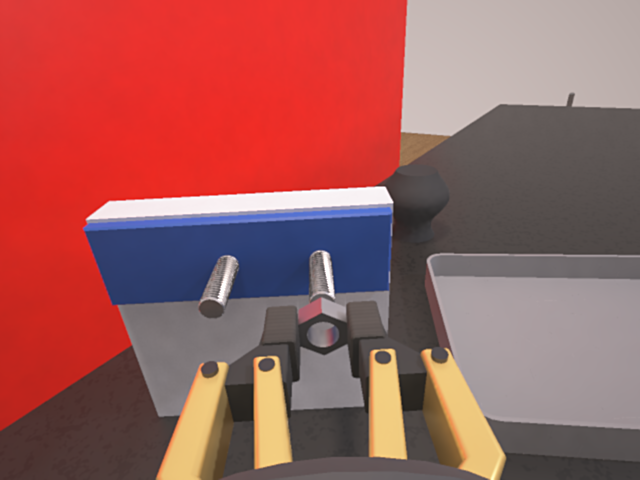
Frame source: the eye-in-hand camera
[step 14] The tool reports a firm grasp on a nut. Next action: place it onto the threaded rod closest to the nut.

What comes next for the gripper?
It's lined up and straight, so guide it straight on.
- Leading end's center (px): (322, 318)
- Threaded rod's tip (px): (322, 303)
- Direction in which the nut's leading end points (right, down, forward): [-0.02, -0.46, 0.89]
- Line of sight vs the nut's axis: 39.2°
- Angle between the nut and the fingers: 1.3°
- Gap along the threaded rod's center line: 8.7 mm
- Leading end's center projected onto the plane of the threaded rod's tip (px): (322, 303)
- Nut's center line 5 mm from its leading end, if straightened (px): (322, 327)
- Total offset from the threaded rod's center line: 0.1 mm
